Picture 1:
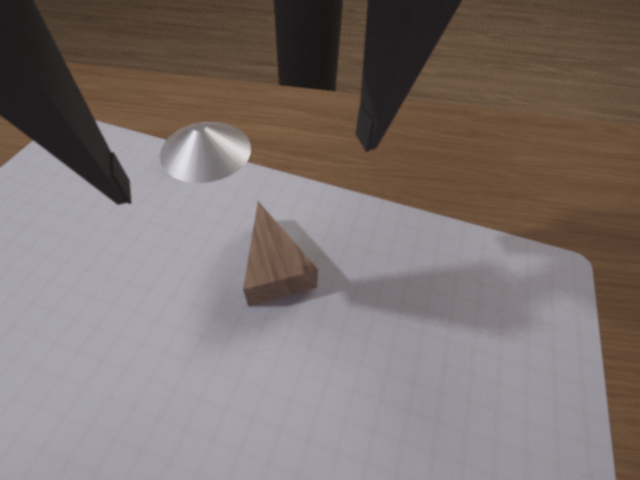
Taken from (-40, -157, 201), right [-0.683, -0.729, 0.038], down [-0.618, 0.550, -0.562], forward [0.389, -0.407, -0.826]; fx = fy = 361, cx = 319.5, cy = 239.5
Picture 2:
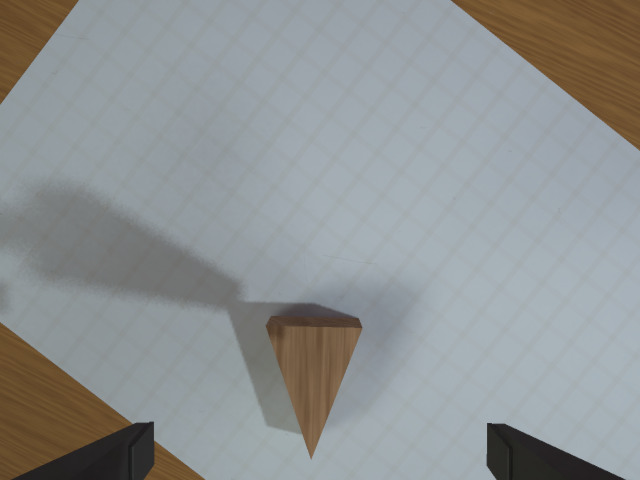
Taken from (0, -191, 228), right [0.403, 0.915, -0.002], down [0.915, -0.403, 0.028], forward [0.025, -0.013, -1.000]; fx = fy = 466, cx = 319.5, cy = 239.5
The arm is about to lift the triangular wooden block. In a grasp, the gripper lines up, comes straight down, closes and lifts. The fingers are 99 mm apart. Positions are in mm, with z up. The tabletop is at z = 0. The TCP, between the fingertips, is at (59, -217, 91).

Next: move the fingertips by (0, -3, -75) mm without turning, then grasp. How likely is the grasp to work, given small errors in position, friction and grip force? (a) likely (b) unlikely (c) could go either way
a
